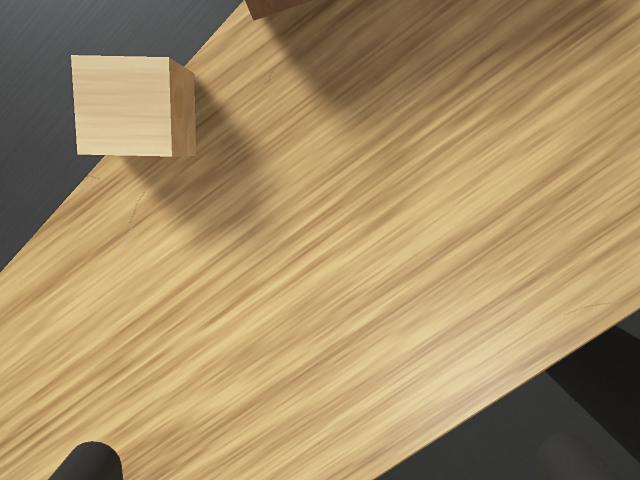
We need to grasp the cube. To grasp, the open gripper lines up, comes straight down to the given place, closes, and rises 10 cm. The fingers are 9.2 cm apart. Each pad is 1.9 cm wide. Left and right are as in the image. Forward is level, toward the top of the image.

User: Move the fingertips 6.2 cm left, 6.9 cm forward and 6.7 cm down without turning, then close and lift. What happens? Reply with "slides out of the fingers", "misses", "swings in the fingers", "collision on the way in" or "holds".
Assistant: holds
